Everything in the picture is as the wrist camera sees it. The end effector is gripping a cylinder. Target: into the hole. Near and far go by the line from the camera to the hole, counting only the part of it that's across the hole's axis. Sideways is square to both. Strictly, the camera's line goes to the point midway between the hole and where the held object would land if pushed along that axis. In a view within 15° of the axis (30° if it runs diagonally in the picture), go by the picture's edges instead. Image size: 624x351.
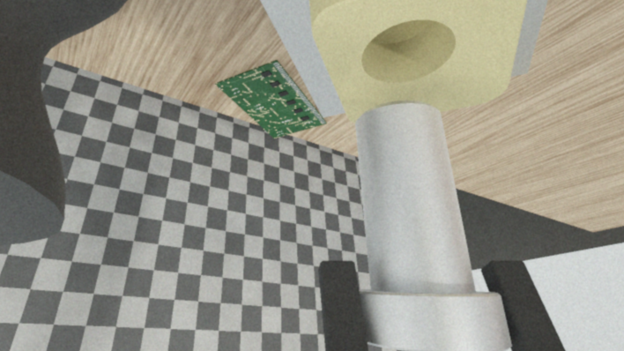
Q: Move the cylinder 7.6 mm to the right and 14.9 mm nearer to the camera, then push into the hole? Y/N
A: No. Tilt the cylinder's rear end 4° to the right and 9° nearer to the camera, pivoting on its leading end. Then make that move, and slide it straight in.

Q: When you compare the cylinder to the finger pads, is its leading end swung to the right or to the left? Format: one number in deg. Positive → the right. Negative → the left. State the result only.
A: 0
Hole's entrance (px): (407, 54)
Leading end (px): (395, 115)
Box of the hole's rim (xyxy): [361, 19, 455, 82]
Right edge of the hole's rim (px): (455, 40)
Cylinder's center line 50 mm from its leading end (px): (419, 282)
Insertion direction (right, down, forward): [0.00, -0.84, 0.55]
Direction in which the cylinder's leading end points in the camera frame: [0.01, -0.92, 0.40]
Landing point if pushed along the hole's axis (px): (389, 88)
